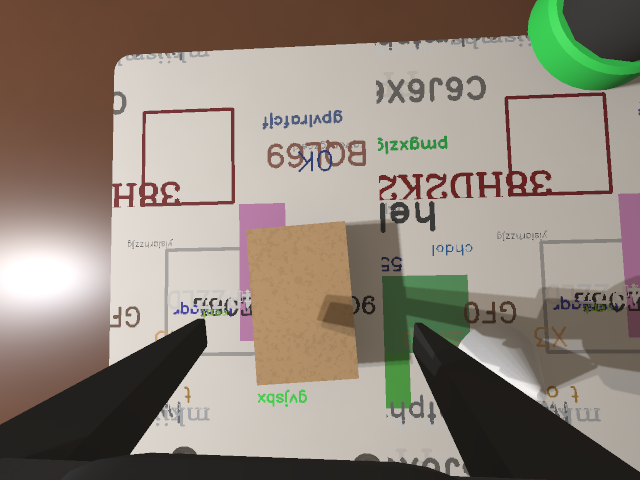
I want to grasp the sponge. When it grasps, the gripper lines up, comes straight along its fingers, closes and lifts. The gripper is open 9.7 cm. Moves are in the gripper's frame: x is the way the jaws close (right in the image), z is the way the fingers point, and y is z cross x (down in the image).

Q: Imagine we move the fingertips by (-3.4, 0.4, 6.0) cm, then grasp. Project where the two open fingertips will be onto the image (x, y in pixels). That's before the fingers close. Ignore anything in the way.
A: (197, 289) and (336, 291)

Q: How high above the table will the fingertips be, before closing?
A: 0.7 cm

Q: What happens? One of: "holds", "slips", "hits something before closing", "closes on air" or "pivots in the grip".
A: hits something before closing

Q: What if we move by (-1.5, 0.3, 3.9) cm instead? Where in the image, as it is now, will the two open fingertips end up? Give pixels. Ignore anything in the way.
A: (210, 301) and (368, 304)

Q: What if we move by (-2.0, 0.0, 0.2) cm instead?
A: (168, 328) and (370, 332)

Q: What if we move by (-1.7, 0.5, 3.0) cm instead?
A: (200, 310) and (366, 313)
